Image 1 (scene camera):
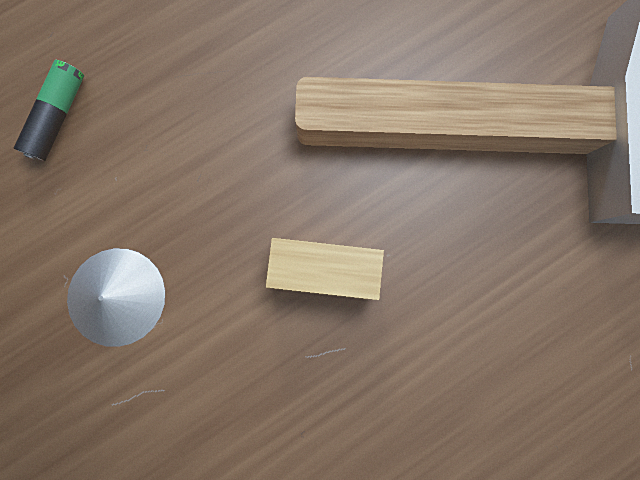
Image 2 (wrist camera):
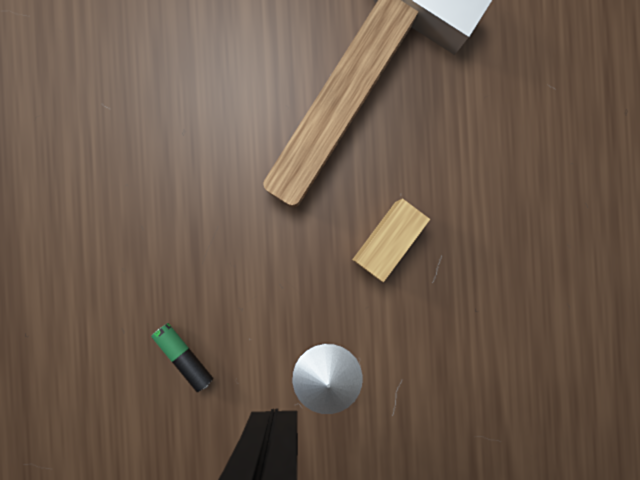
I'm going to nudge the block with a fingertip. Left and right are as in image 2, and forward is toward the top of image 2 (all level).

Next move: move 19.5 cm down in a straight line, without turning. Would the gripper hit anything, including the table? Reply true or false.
false
